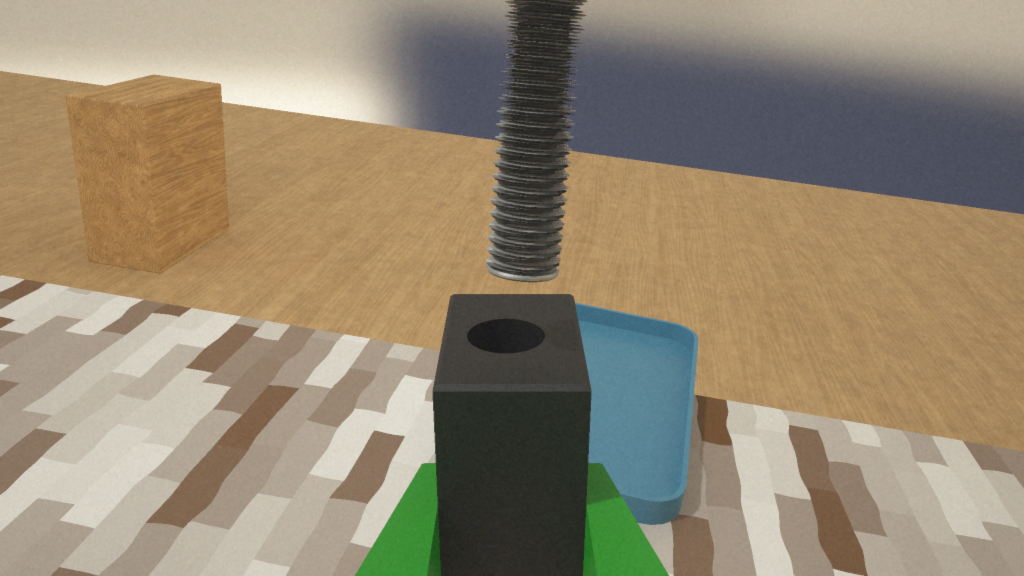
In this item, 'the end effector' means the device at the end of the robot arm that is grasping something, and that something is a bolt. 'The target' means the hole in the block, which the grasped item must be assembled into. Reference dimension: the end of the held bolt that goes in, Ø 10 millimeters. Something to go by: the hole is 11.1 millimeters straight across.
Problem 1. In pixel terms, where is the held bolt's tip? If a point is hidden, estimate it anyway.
[522, 272]

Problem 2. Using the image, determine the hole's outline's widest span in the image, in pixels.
78

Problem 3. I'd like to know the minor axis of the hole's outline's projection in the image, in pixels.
35

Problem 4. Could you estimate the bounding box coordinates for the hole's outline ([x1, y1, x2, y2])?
[467, 318, 544, 353]

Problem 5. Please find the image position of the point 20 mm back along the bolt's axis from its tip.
[536, 117]

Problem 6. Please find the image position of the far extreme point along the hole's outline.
[506, 318]

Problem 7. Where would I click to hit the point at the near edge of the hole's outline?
[505, 353]

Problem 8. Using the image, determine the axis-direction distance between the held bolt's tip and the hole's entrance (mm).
10.9

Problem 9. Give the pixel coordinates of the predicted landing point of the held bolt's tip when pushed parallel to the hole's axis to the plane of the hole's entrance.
[521, 346]

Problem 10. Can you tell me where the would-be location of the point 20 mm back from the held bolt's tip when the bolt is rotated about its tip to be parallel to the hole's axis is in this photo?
[523, 119]

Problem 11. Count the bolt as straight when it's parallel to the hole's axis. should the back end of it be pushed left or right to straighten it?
left

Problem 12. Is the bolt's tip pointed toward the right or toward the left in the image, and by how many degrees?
Toward the left, 5°

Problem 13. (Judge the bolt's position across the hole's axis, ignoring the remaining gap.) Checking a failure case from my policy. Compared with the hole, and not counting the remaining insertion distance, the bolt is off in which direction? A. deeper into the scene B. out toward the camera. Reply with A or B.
B

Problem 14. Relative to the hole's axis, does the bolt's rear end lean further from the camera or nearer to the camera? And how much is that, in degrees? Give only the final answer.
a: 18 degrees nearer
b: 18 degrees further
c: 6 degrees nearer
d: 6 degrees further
d
